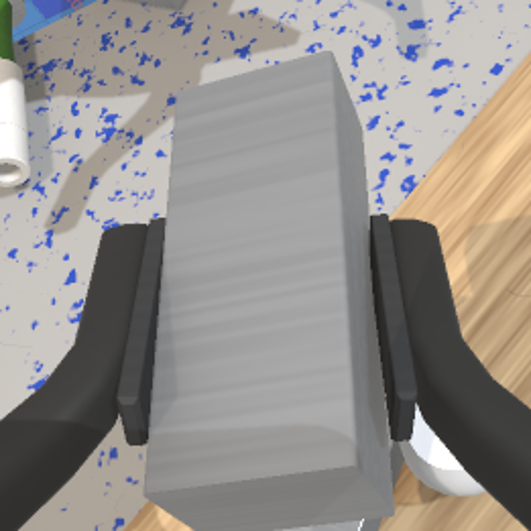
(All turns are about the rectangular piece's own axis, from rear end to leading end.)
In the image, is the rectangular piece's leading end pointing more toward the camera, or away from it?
away

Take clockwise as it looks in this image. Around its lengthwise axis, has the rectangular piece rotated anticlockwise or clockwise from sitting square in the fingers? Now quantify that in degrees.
18° anticlockwise

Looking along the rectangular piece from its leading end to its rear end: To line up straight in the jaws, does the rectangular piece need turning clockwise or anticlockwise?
anticlockwise
